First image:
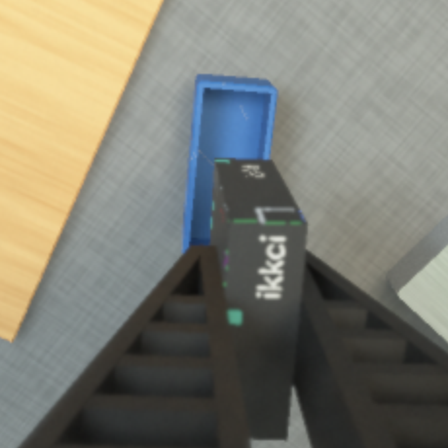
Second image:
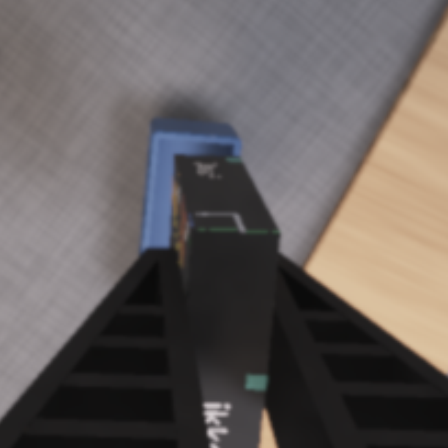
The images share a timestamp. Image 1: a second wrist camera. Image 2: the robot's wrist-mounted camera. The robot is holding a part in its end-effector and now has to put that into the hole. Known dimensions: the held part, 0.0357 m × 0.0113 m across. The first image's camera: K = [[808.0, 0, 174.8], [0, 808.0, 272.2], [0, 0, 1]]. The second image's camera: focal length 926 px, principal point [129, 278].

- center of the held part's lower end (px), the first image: [237, 245]
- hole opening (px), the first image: [228, 175]
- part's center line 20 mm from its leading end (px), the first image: [245, 279]
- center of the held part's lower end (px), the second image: [200, 254]
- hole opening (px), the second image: [186, 233]
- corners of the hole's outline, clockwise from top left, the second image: [158, 138], [234, 144], [213, 322], [142, 317]
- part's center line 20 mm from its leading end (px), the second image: [209, 293]
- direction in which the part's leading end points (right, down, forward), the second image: [0.00, -0.34, 0.94]
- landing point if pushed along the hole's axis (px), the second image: [188, 203]
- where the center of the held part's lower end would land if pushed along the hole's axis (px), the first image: [227, 202]
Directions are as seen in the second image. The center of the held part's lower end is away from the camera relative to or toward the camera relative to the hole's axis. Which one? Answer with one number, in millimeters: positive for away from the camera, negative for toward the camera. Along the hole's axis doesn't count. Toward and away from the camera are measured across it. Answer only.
-6.5
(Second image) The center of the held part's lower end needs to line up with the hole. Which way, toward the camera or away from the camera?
away
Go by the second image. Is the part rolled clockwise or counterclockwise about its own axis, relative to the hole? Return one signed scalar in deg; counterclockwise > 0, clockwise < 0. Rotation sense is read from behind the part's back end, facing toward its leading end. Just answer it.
3
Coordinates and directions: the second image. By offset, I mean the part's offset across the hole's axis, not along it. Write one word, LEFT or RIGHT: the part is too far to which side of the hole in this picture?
RIGHT
